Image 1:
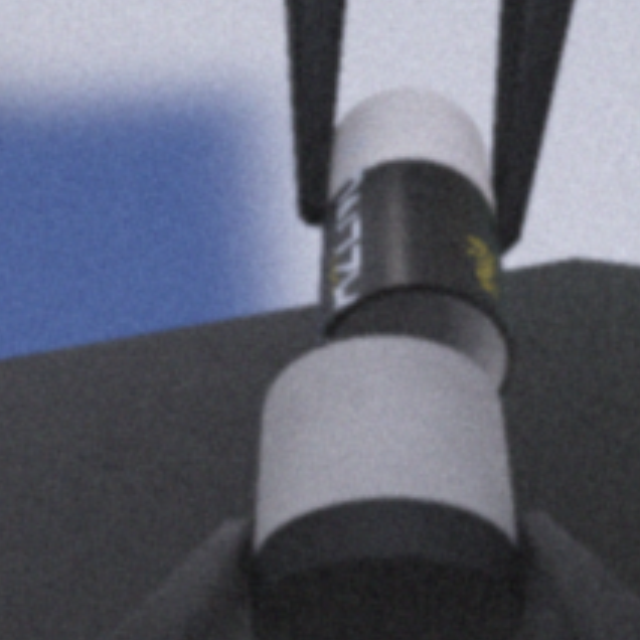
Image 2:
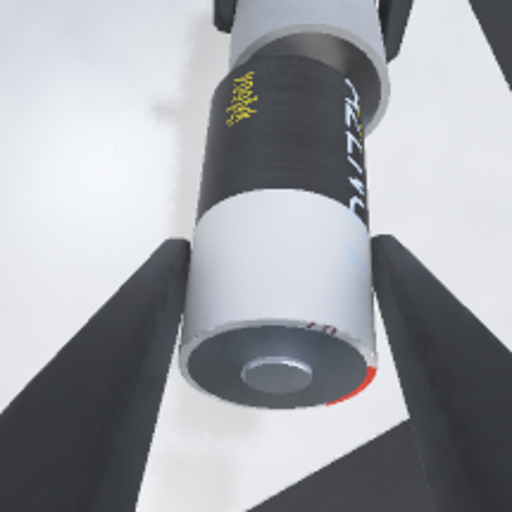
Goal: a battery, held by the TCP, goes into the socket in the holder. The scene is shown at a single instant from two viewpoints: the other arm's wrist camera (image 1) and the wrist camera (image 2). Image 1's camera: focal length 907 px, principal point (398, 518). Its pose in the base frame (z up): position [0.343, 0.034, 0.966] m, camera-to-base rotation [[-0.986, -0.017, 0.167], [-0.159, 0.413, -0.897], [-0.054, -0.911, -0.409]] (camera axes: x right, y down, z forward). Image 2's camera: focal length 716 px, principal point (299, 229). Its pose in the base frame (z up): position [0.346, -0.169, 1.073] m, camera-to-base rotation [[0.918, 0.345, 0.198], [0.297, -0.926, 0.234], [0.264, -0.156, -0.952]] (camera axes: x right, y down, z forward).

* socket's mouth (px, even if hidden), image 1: (382, 420)
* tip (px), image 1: (415, 366)
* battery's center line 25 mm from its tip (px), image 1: (411, 273)
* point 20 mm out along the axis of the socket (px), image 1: (380, 329)
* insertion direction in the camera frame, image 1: [0.03, 0.84, -0.55]
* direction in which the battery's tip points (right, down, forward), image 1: [0.02, 0.78, -0.62]
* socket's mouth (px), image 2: (308, 96)
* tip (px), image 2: (286, 114)
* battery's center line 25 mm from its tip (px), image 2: (283, 203)
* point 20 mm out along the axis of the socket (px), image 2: (311, 154)
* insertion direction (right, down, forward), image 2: [-0.02, -0.73, 0.68]
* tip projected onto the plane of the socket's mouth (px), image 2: (286, 86)
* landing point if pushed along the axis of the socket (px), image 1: (418, 414)

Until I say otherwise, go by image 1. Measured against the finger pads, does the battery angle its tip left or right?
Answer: left

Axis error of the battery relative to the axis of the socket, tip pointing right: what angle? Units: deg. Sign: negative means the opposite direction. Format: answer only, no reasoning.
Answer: 0

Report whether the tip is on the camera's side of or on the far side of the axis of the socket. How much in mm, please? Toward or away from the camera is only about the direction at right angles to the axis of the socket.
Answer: 1 mm to the camera's side

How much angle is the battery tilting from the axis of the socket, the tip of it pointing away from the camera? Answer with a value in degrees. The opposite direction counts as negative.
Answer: -5

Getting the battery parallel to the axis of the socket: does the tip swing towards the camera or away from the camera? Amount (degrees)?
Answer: 5 deg away

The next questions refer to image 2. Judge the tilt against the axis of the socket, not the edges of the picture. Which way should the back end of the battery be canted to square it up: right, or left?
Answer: It should be canted right.

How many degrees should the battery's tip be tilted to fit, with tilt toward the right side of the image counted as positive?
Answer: -2°
